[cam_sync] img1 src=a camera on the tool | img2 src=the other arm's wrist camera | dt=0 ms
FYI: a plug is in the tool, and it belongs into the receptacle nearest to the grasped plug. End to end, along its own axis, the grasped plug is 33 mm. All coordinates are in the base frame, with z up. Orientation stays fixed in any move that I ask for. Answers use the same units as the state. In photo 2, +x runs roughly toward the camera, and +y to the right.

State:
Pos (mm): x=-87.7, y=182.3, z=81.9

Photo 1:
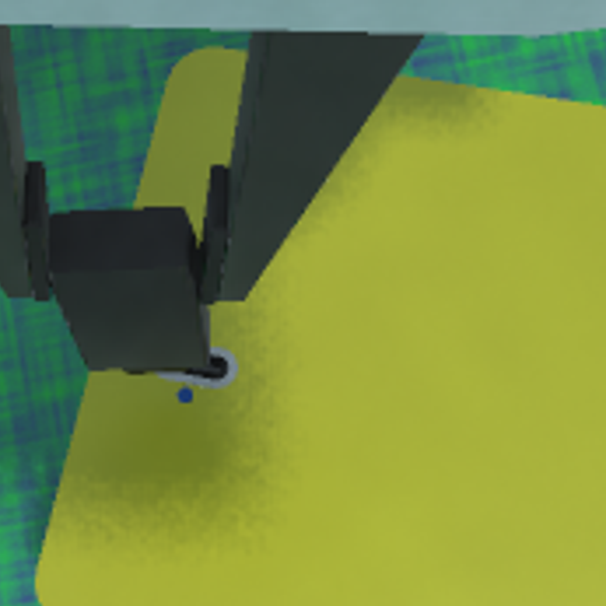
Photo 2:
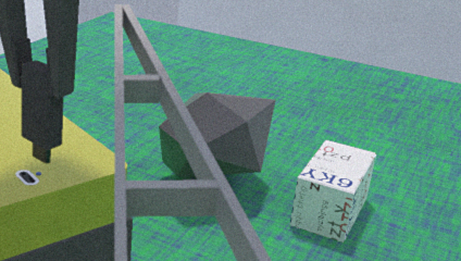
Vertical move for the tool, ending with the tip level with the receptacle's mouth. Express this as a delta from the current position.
x=0.0, y=0.0, z=-7.7
